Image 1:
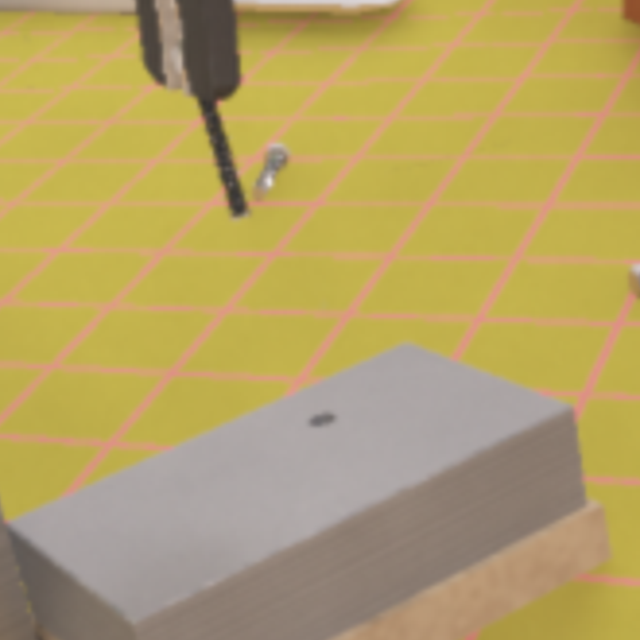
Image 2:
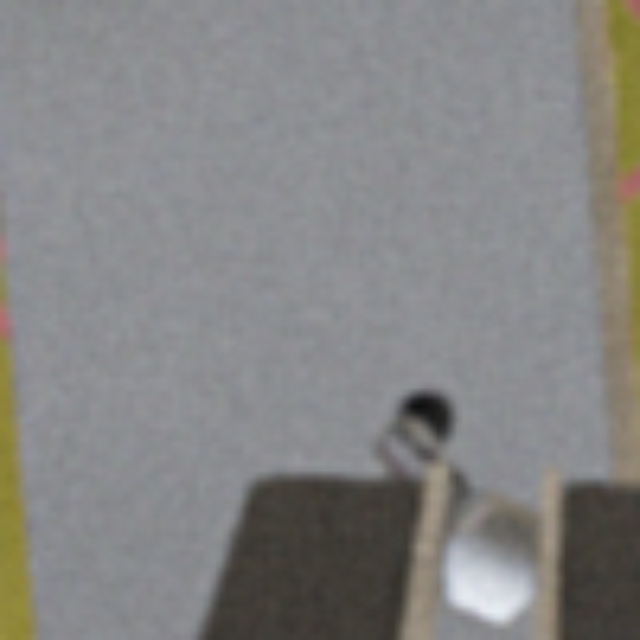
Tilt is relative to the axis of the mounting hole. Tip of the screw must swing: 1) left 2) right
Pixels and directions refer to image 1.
1
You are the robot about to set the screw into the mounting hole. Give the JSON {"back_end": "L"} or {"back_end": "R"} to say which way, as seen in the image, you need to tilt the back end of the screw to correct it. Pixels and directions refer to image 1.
{"back_end": "R"}
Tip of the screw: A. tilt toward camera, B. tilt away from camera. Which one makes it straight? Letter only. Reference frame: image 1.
B
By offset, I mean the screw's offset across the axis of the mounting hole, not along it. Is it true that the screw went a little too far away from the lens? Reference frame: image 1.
No
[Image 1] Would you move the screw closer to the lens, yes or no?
No
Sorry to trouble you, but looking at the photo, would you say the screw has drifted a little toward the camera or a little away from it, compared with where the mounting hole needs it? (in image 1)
toward
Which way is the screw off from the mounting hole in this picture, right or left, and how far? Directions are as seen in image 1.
Left, 5 mm
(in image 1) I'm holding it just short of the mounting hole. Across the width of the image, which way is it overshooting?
To the left.
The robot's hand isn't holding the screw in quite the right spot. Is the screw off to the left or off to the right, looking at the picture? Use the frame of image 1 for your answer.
It's off to the left.
